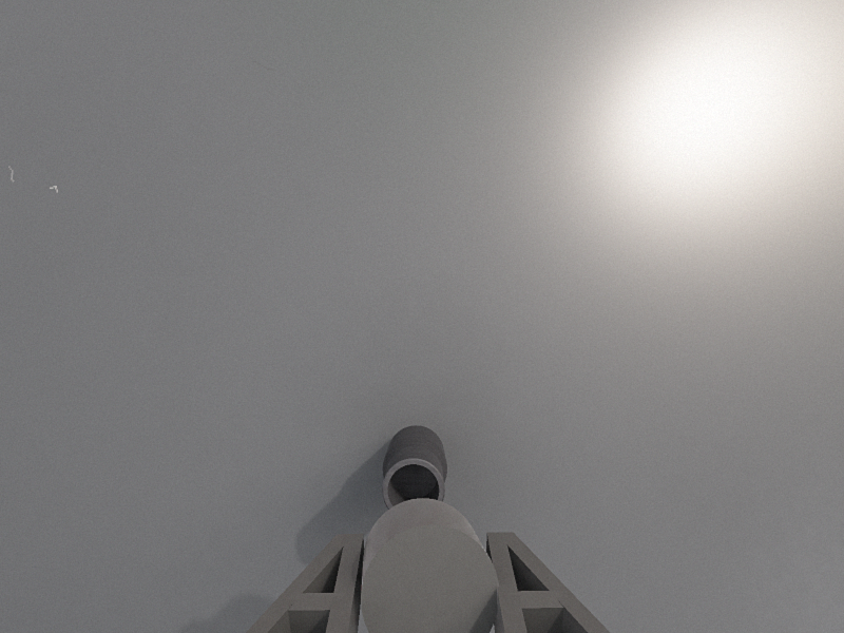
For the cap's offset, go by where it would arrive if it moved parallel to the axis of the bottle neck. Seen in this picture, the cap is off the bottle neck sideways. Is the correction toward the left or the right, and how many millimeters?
Toward the left, 1.9 mm
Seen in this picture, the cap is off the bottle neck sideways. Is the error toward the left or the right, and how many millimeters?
Toward the right, 1.9 mm
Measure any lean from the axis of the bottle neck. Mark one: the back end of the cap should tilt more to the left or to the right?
left
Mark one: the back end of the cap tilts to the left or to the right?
right
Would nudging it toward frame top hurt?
No
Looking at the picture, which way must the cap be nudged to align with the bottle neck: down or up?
Up
